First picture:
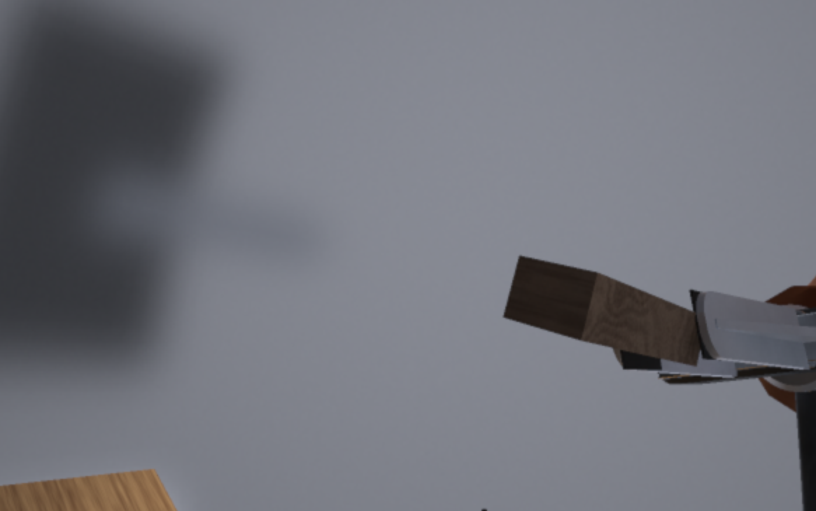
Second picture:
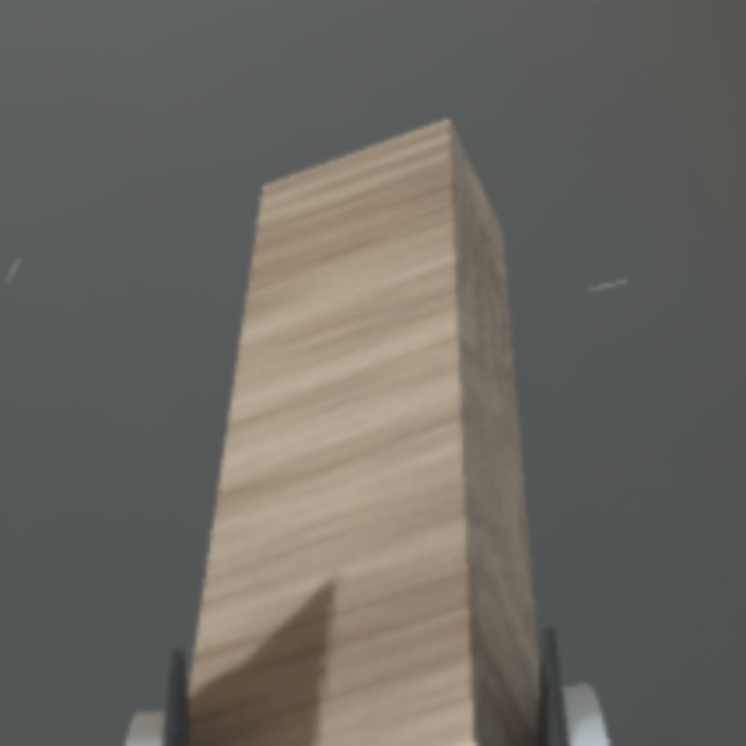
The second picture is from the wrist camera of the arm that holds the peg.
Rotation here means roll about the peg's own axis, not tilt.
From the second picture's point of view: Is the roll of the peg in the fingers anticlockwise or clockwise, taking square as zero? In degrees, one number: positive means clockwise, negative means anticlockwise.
-22
